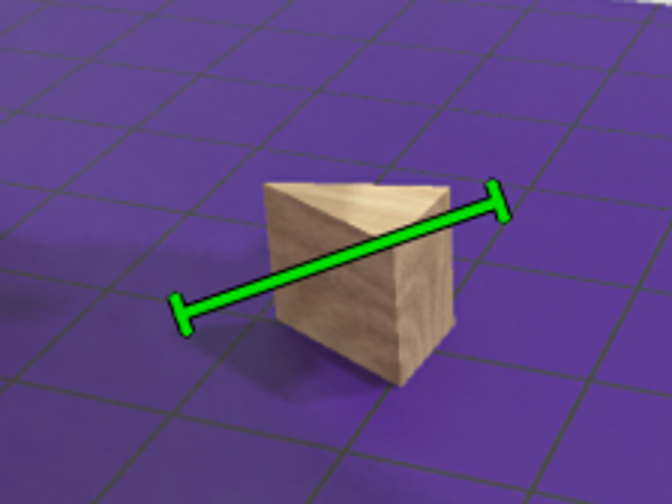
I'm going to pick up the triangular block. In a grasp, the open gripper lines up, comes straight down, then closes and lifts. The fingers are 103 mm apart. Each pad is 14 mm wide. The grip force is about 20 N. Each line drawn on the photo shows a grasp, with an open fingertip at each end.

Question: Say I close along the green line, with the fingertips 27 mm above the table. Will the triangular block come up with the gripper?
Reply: Yes
